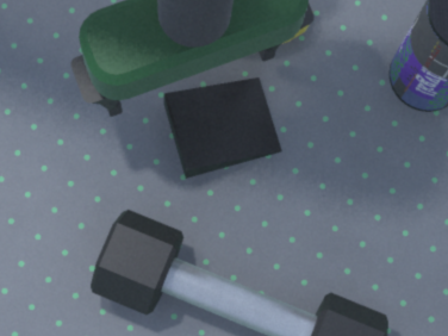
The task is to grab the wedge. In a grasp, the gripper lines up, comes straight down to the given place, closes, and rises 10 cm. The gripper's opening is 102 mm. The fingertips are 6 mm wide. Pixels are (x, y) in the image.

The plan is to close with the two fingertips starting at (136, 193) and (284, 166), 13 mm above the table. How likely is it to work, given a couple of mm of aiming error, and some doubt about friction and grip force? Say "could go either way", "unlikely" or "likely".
unlikely
